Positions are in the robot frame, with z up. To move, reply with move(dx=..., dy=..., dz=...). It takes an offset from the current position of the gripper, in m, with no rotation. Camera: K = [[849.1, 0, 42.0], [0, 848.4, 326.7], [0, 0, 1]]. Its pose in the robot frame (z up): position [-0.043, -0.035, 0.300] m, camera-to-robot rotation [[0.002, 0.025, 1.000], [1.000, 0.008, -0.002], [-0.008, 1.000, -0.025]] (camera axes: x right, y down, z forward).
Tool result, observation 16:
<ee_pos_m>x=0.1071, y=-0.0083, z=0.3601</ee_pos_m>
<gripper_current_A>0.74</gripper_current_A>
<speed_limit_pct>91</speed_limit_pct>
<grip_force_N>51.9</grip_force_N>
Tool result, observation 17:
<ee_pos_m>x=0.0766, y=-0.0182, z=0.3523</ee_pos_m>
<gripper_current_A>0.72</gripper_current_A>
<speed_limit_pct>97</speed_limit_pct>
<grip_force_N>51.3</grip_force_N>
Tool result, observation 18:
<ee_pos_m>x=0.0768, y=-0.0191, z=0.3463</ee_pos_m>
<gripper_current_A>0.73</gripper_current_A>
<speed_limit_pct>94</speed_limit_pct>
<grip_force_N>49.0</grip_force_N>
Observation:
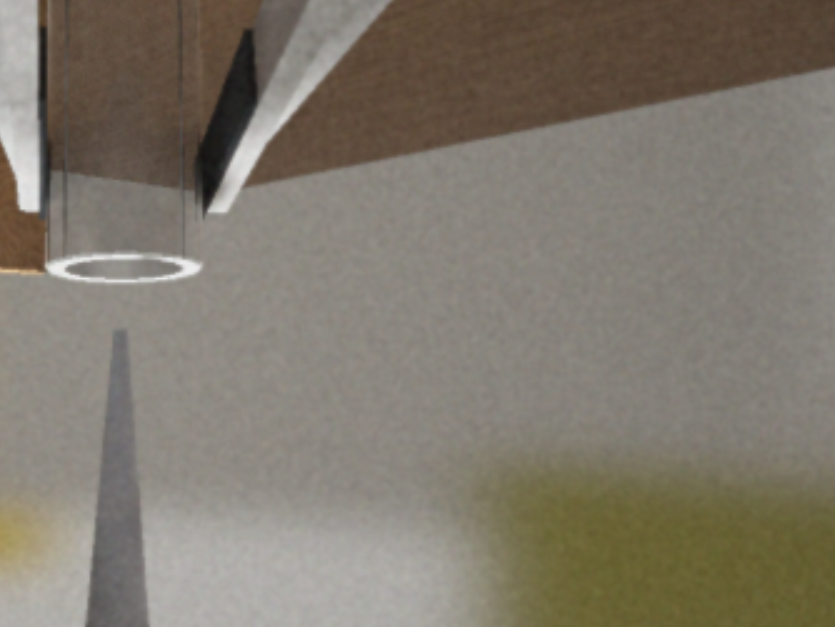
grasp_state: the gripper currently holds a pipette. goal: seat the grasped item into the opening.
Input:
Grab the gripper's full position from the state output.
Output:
x=0.0768, y=-0.0191, z=0.3463
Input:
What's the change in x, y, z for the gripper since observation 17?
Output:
x=0.0002, y=-0.0009, z=-0.0060
